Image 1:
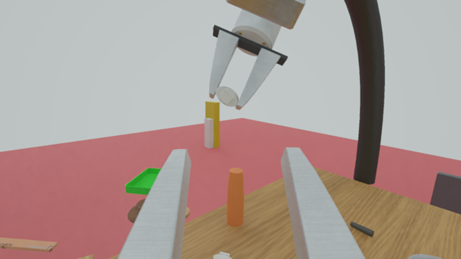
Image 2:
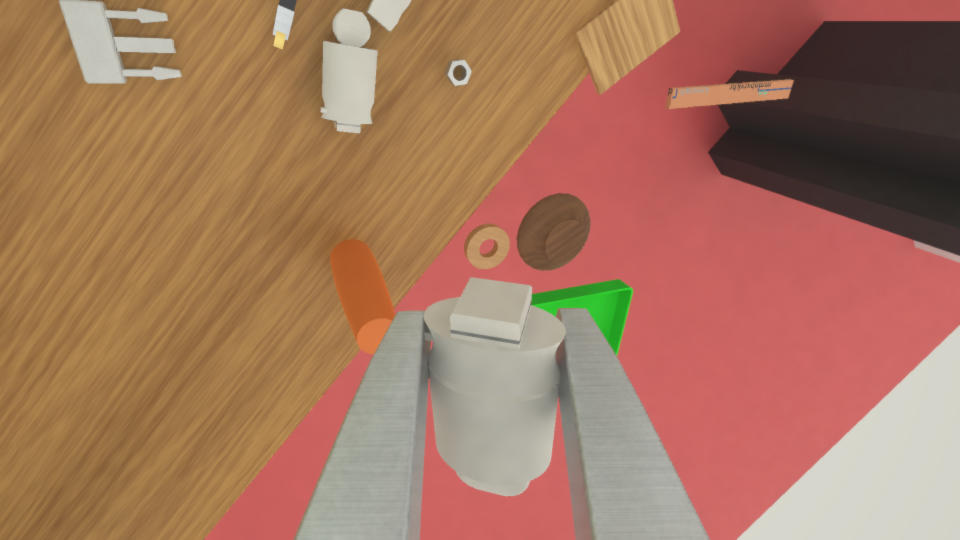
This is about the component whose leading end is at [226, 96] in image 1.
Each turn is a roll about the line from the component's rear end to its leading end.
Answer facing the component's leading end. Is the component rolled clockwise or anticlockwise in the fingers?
clockwise
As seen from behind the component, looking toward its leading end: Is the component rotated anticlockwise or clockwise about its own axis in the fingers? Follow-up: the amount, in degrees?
anticlockwise, 16 degrees
